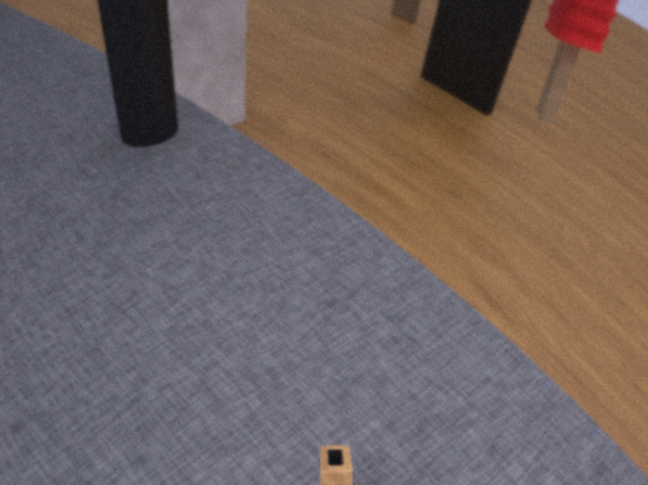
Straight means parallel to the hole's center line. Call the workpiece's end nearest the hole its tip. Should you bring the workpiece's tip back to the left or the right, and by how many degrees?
The right, 8°
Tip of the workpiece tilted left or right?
Left
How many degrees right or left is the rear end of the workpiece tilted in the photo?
8° right.
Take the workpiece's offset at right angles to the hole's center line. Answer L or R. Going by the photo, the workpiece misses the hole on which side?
R
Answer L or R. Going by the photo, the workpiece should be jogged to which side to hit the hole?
L
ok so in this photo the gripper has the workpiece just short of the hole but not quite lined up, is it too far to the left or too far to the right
too far to the right
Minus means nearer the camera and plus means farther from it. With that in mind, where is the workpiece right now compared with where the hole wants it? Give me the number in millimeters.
+7.8 mm
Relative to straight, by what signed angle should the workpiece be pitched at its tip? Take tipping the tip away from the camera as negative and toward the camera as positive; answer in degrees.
+12°
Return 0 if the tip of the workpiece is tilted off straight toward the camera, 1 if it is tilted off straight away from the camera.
1
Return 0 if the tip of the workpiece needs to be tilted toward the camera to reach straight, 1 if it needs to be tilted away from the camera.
0
